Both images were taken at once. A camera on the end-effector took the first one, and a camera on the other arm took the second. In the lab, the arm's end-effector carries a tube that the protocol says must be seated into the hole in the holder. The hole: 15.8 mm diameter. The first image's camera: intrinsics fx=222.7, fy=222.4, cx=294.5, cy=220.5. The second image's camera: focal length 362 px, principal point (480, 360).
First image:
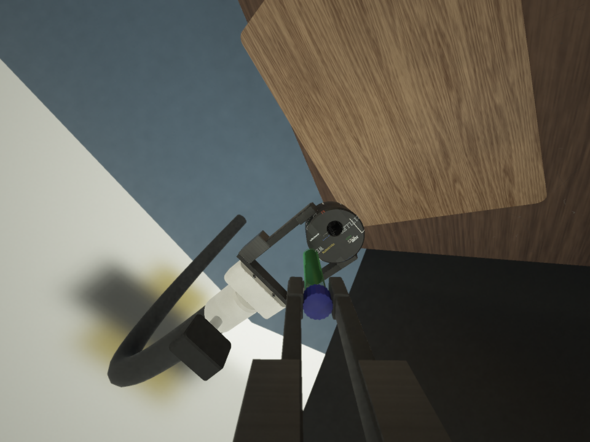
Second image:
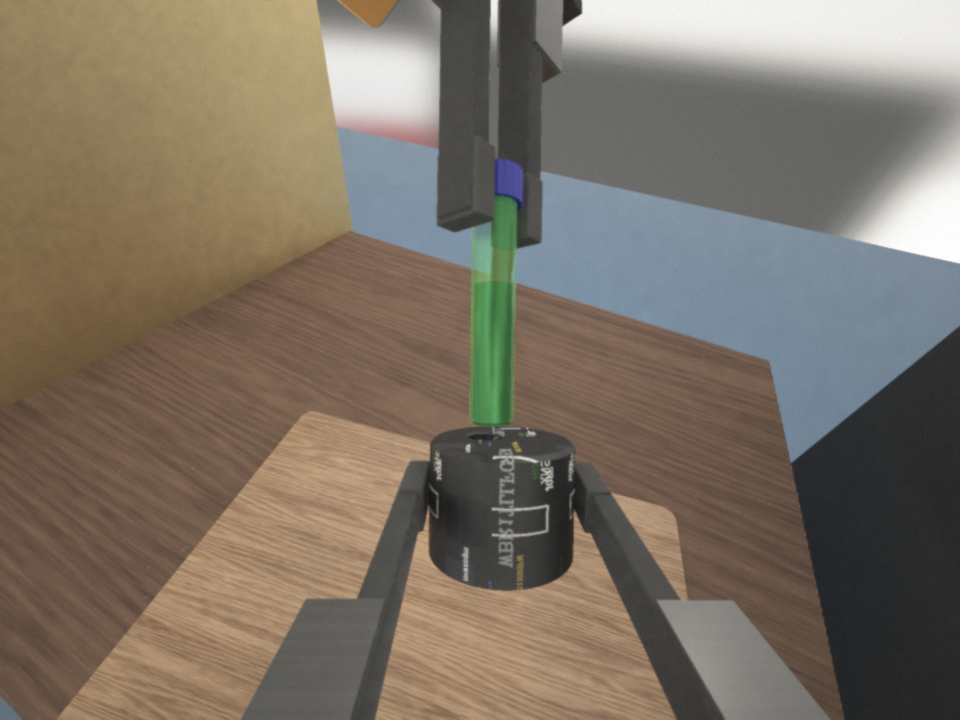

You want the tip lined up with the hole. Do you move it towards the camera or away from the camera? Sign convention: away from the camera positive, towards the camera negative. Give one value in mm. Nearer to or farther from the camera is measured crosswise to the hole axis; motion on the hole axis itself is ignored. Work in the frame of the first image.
-14.3
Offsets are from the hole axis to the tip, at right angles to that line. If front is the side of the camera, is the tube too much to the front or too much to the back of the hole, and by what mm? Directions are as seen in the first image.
Too much to the back, 14.3 mm.
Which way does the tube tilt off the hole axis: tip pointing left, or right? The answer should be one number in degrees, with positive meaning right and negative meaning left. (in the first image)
0
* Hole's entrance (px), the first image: (335, 228)
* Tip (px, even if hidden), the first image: (310, 255)
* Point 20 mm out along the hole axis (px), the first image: (338, 234)
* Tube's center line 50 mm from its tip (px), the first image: (314, 279)
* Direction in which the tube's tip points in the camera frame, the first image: [0.01, -0.23, 0.97]
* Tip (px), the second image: (491, 422)
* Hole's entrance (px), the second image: (484, 436)
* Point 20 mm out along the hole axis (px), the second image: (485, 390)
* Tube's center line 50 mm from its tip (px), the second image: (493, 275)
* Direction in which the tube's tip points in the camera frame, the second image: [-0.02, 1.00, 0.00]
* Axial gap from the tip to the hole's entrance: 11.9 mm
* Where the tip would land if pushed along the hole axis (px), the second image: (490, 457)
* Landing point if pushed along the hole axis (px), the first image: (309, 250)
